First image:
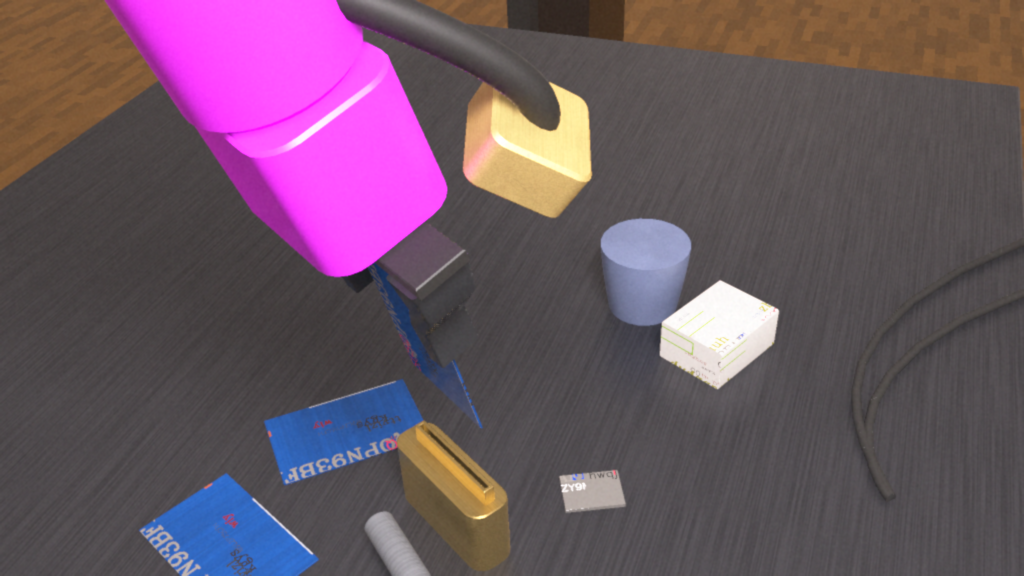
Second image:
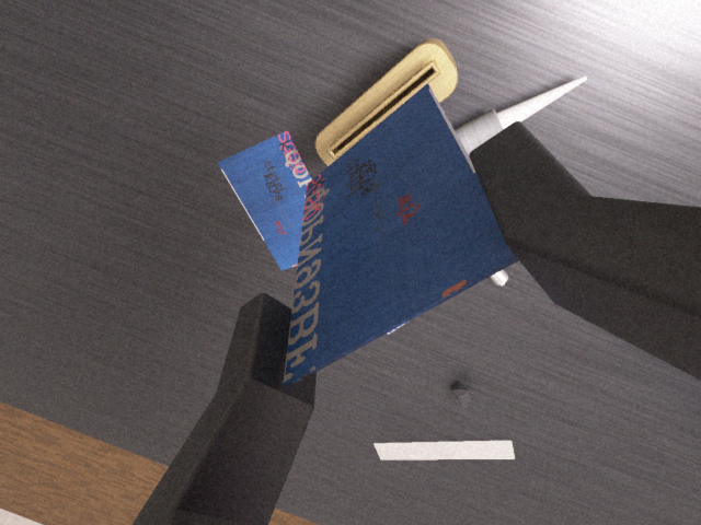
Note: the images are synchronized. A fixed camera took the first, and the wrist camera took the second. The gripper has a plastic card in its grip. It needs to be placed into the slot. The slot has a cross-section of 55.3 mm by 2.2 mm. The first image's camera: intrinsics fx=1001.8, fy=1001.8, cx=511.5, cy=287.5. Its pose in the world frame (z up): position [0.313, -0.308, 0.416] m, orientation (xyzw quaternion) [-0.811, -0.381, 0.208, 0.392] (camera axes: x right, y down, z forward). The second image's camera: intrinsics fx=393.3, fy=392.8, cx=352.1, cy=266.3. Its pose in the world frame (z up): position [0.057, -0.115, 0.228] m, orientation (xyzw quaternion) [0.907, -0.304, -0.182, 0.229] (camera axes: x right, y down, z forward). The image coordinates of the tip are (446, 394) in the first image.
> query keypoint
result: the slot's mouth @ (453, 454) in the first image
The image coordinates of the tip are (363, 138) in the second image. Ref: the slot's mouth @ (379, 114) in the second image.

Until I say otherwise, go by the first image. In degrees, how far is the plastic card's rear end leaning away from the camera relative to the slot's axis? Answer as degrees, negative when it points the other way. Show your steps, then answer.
If it were straight, the plastic card would be seen about 47° from end-on
It's seen about 37° from end-on
Its rear end leans 47 - 37 = 10° toward the camera, so its tip points away from the camera
So: -10
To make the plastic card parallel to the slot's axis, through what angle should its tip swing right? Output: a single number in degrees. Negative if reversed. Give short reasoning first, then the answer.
Tip at (446, 394)
20 mm back along its center line: (436, 370)
If it were straight, that would be at (443, 363)
The difference has a component of 8.1 px left
At about 2.19 px/mm, that's 8.1 / 2.19 = 3.7 mm
Its rear end leans asin(3.7 / 20) = 11° that way, so its tip points right
So: -11
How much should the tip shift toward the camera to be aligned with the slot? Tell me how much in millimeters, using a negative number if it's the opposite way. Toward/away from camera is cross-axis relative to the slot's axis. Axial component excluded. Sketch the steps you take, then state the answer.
The first image: tip at (446, 394), slot at (453, 454)
The second image: tip at (363, 138), slot at (379, 114)
Let g be the gap along the axis, d the offset away from the first image's camera, and s the offset to the right in the first image
s ≈ 0.1 mm
In the first image it looks 27.8 mm out along the axis: 0.69 g + 0.72 d = 27.8
In the second image it looks -0.1 mm across the axis (right is positive): -0.74 d - 0.67 s = -0.1
Solving: g = 40.2 mm, d = 0.0 mm
So: 0.0
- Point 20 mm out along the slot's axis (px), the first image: (449, 425)
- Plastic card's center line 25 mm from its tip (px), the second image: (367, 172)
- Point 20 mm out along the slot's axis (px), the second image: (372, 125)
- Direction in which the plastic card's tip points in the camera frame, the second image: [-0.03, -0.66, 0.75]
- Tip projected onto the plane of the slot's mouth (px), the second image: (379, 114)
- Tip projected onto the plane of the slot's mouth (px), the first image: (453, 454)
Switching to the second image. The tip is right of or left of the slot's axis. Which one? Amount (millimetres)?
0.1 mm left
